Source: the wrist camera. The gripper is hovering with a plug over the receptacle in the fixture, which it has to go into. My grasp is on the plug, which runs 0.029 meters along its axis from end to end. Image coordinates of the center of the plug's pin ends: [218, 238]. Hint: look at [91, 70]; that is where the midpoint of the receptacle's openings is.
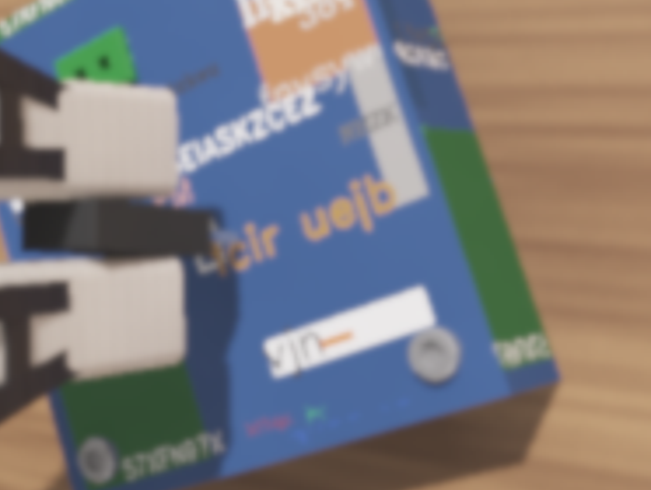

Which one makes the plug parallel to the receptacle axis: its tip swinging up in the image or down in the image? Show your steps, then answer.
Tip at [218, 238]
20 mm back along its center line: [113, 229]
If it were straight, that would be at [97, 244]
The difference has a component of 16.2 px up in the image
At about 10.96 px/mm, that's 16.2 / 10.96 = 1.5 mm
Its rear end leans asin(1.5 / 20) = 4° that way, so its tip points down in the image
So: up

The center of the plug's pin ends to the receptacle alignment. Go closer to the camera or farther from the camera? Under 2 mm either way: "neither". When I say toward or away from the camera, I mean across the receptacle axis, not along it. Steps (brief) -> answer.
Tip at [218, 238], receptacle at [91, 70]
Gap along the axis ≈ 0.4 mm
Pushed straight in, it lands at [221, 238]
Its miss has a component of 136.1 px closer to the camera
Scale that way ≈ 7.58 px/mm
Offset = 136.1 / 7.58 = 18.0 mm
So: farther

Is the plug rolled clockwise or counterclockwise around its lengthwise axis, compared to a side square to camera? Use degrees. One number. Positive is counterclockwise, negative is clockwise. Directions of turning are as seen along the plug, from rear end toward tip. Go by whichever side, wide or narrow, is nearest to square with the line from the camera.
6
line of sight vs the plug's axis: 29°
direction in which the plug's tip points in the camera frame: [0.56, 0.04, 0.83]
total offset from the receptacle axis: 24.9 mm
